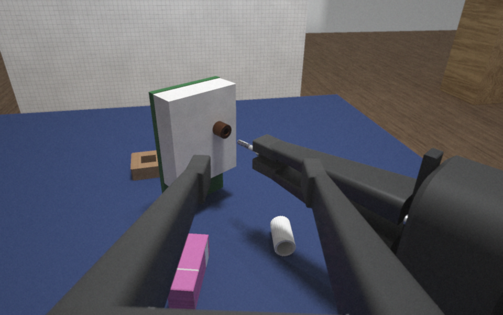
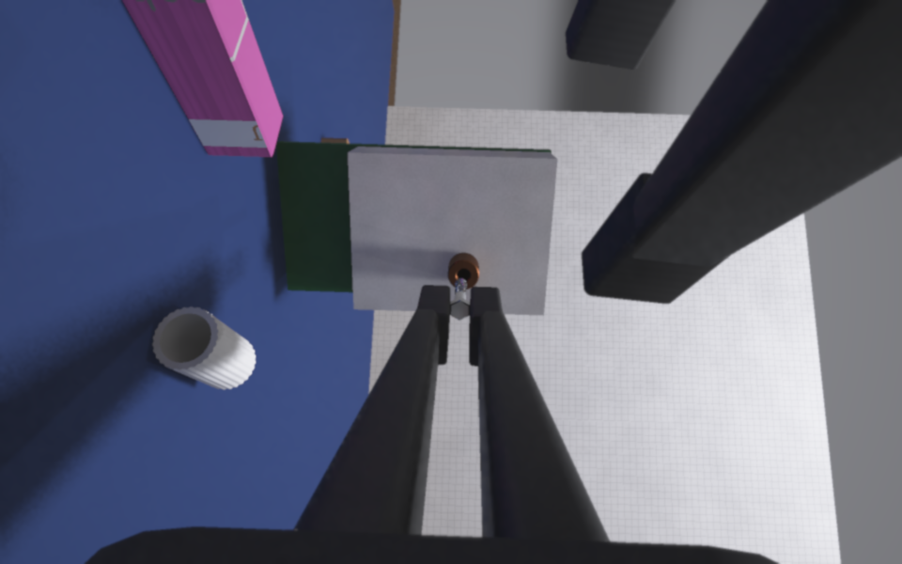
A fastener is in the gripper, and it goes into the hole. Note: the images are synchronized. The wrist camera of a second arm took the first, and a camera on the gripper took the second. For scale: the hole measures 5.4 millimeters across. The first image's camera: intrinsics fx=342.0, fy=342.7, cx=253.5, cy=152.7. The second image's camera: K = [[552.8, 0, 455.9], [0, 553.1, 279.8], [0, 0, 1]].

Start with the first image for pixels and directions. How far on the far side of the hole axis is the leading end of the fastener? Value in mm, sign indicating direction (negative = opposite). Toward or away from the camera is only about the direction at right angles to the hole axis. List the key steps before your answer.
The first image: tip at (238, 141), hole at (226, 131)
The second image: tip at (460, 283), hole at (463, 275)
Let g be the gap along the axis, d the offset away from the first image's camera, and s the offset downward in the first image
s ≈ 2.8 mm
In the first image it looks 12.3 mm out along the axis: 0.72 g + 0.69 d = 12.3
In the second image it looks -0.9 mm across the axis (right is positive): -0.6 d - 0.8 s = -0.9
Solving: g = 19.2 mm, d = -2.2 mm
=> -2.2

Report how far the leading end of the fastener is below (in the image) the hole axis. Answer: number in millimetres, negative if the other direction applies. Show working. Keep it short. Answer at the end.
Tip at (238, 141), hole at (226, 131)
Gap along the axis ≈ 19.4 mm
Pushed straight in, it lands at (223, 134)
Its miss has a component of 3.4 px toward the bottom of the picture
Scale that way ≈ 1.2 px/mm
Offset = 3.4 / 1.2 = 2.8 mm
=> 2.8
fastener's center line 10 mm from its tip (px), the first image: (247, 146)
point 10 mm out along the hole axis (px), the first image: (234, 135)
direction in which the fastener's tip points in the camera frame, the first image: [-0.71, -0.35, 0.62]
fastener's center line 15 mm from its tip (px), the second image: (460, 298)
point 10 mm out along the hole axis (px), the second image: (463, 284)
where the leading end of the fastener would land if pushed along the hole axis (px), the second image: (461, 266)

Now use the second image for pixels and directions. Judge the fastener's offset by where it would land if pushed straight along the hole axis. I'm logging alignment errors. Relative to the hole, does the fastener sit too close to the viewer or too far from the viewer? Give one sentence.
It sits too close to the viewer.

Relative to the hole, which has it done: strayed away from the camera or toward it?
toward
